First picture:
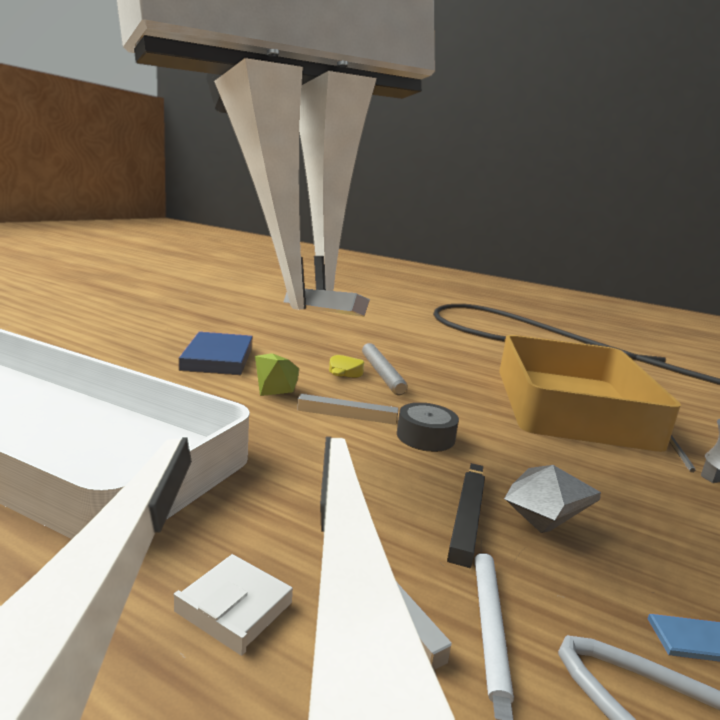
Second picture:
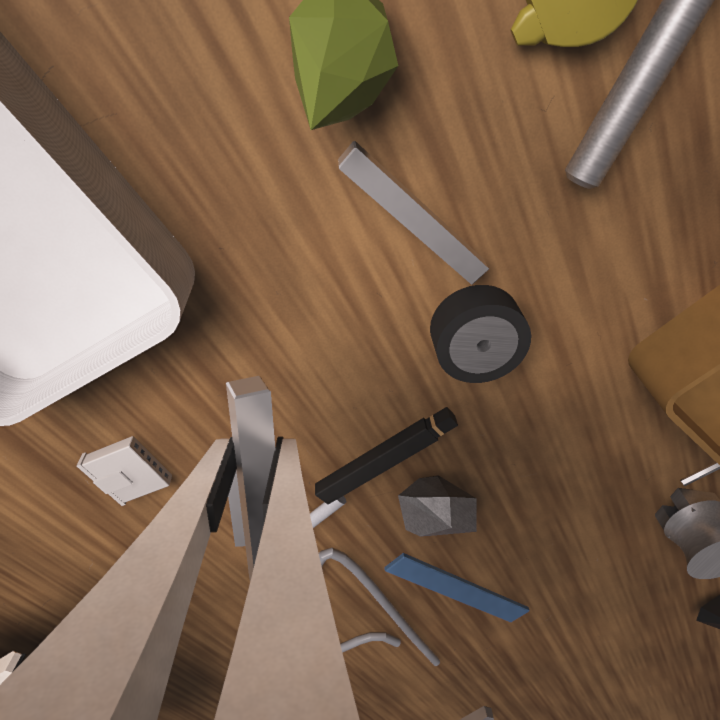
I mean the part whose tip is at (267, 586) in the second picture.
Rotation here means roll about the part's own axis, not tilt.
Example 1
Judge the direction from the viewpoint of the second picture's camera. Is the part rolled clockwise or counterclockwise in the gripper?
counterclockwise

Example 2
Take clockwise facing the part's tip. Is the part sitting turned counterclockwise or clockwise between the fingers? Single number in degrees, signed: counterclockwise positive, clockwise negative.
-24.9
